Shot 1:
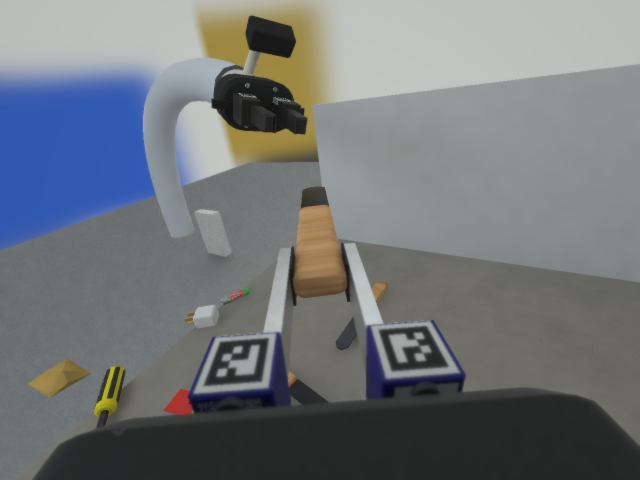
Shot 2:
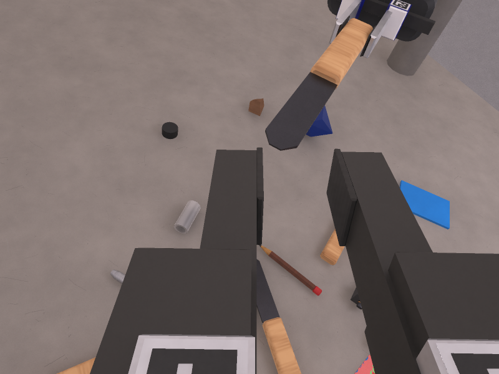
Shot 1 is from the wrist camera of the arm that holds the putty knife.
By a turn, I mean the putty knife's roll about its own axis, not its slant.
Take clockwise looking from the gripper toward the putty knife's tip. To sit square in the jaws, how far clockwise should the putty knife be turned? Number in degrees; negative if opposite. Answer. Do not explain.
3
